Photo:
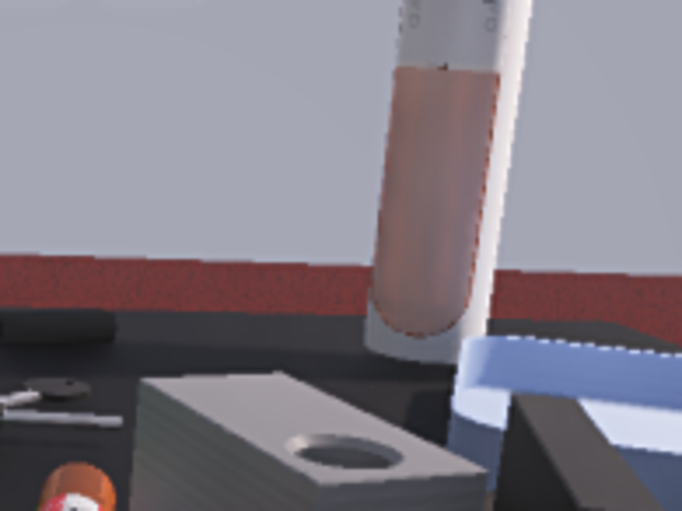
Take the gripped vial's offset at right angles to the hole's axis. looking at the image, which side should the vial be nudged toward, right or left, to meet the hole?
left
